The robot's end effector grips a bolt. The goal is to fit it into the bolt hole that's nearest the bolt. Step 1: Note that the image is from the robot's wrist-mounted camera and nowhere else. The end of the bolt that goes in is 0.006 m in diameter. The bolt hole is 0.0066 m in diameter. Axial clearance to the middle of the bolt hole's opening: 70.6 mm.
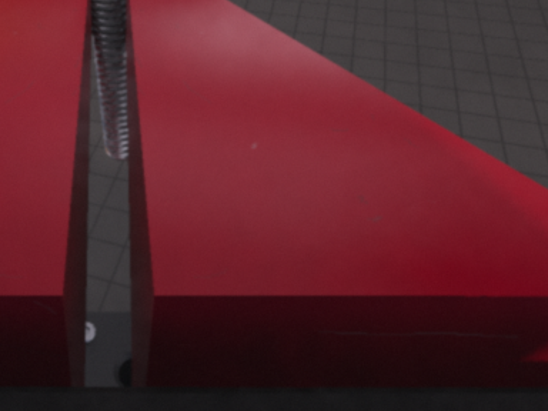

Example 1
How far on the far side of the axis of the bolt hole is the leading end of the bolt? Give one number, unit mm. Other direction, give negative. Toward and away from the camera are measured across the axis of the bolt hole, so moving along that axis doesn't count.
0
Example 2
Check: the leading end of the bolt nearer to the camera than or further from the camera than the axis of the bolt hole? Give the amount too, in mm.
0 mm
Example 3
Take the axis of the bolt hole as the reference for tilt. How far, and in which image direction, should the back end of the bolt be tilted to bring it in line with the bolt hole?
2.2° to the right
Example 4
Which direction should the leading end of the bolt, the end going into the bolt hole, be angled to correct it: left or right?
left
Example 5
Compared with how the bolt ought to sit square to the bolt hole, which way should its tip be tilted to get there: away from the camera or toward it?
Away from the camera
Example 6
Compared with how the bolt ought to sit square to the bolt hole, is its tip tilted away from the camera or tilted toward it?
Toward it
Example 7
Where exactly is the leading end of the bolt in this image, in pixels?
(123, 148)
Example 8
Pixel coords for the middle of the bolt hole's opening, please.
(133, 371)
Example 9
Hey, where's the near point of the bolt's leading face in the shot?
(124, 161)
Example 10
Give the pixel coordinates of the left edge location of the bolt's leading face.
(105, 149)
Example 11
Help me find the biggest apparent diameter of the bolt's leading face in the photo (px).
36 px
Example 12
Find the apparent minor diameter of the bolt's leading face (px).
26 px
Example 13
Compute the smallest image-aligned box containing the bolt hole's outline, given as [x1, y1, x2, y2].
[118, 355, 148, 387]
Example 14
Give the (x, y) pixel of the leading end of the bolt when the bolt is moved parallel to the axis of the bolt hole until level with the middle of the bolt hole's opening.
(133, 372)
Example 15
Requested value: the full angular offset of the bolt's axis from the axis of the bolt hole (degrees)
3.5°
